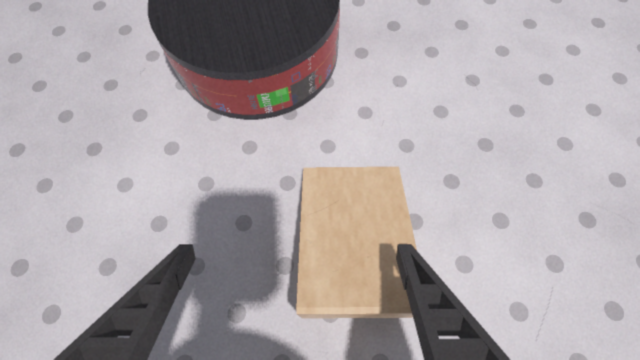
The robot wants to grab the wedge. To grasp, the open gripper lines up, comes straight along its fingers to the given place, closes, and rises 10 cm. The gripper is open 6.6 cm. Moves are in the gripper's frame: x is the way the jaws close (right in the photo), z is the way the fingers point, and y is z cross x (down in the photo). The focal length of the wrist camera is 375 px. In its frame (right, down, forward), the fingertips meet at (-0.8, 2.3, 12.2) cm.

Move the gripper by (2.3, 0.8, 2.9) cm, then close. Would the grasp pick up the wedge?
Yes

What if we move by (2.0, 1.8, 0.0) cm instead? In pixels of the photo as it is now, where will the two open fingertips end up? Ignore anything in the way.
(260, 293) and (450, 293)
